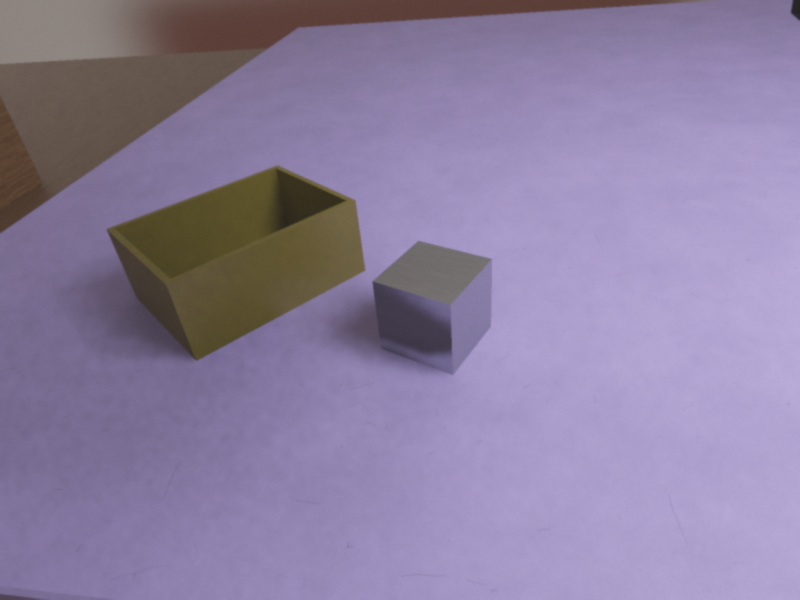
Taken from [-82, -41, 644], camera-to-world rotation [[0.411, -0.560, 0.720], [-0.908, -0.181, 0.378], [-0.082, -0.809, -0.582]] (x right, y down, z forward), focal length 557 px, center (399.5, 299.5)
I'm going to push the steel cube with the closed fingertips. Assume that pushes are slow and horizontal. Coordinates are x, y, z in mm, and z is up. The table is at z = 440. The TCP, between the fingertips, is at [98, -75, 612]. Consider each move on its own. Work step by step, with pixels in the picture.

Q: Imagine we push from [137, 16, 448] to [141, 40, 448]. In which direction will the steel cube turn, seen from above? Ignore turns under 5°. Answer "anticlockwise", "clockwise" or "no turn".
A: Center of mass: [435, 305]
Path: [502, 349] to [462, 335]
Looking along the push, its line passes 1 mm left of the center of mass.
That leaves almost no lever to turn it.
Answer: no turn

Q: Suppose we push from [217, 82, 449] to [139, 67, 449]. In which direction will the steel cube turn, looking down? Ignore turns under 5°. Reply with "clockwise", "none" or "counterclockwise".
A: Center of mass: [435, 305]
Path: [441, 253] to [416, 326]
Looking along the push, its line passes 11 mm right of the center of mass.
Pushing on the right turns it counterclockwise.
Answer: counterclockwise

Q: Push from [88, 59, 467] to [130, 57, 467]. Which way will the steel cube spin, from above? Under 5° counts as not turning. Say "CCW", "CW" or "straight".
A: Center of mass: [435, 305]
Path: [386, 363] to [424, 312]
The line of the push goes through the center of mass.
That leaves almost no lever to turn it.
Answer: straight
